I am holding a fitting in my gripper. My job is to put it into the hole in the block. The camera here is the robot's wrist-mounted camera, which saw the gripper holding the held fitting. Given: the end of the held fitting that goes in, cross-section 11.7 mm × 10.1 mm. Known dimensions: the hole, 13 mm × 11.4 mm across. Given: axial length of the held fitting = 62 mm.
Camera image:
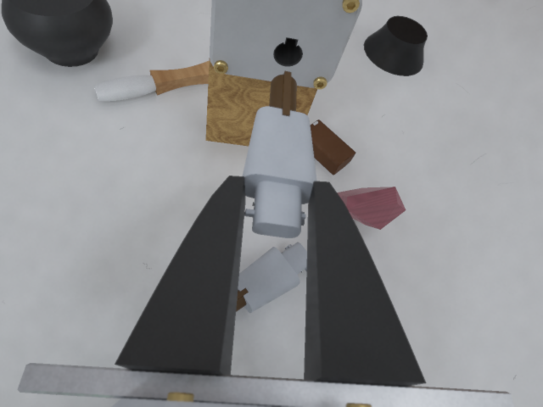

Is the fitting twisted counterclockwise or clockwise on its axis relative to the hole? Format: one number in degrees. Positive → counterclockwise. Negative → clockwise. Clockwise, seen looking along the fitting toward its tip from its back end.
-2
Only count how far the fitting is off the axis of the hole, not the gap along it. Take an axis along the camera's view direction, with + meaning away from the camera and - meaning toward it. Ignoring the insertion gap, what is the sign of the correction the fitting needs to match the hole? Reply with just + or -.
+
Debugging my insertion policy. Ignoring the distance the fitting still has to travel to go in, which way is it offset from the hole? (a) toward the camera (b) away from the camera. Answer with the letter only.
a
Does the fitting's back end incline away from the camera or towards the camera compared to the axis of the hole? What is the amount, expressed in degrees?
0 degrees
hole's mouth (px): (288, 54)
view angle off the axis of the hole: 38 degrees
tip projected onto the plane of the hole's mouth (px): (283, 44)
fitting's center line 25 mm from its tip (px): (281, 134)
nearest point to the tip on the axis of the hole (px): (288, 94)
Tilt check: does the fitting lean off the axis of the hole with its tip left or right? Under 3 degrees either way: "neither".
neither
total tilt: 2 degrees
